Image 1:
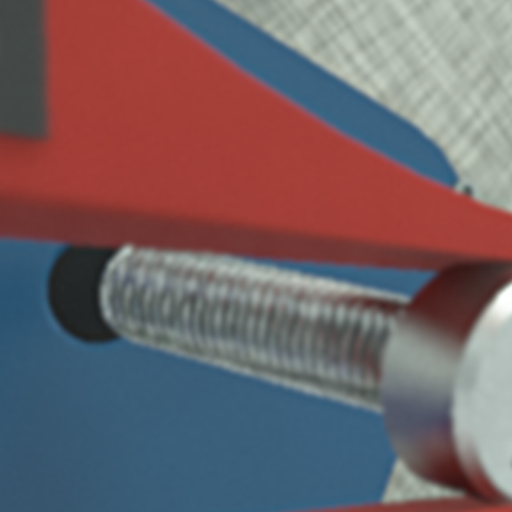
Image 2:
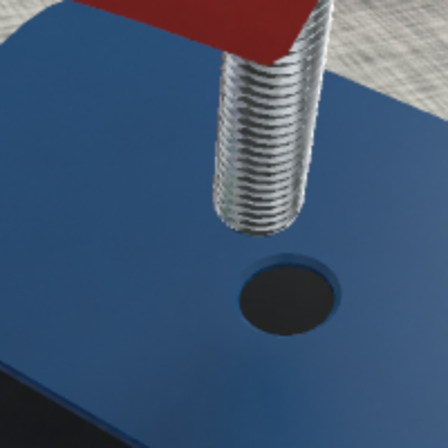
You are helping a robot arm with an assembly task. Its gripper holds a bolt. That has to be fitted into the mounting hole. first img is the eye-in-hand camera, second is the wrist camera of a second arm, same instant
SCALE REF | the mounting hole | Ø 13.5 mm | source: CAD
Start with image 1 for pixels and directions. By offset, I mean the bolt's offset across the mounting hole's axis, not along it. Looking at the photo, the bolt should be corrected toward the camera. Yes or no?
No

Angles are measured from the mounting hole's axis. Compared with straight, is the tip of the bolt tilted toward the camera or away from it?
The tip is tilted 7.3° toward the camera.

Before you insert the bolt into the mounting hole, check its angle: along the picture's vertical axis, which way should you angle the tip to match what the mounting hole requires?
Down

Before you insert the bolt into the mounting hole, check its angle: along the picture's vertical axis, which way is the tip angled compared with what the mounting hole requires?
Up

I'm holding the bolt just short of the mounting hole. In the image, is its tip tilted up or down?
Up
